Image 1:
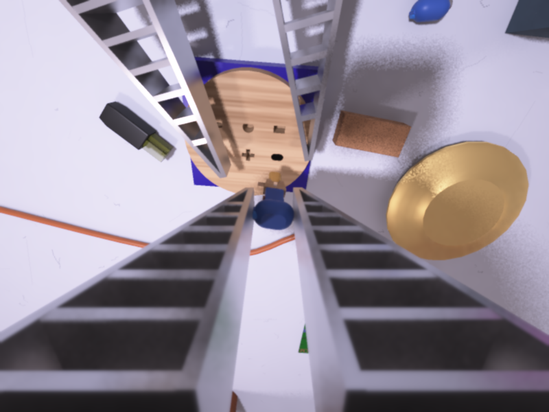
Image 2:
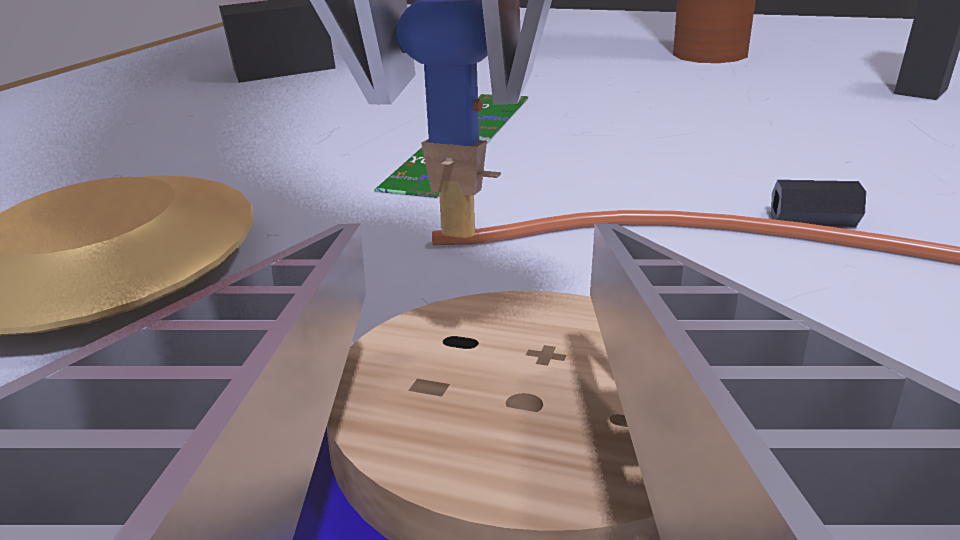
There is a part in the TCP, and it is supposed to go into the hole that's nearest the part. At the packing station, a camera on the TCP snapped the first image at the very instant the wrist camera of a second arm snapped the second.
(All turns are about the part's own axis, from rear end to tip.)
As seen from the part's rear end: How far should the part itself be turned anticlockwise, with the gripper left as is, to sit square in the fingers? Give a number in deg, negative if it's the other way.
9
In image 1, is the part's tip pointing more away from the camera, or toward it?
Away
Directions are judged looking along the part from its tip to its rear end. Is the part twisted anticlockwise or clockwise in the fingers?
Anticlockwise
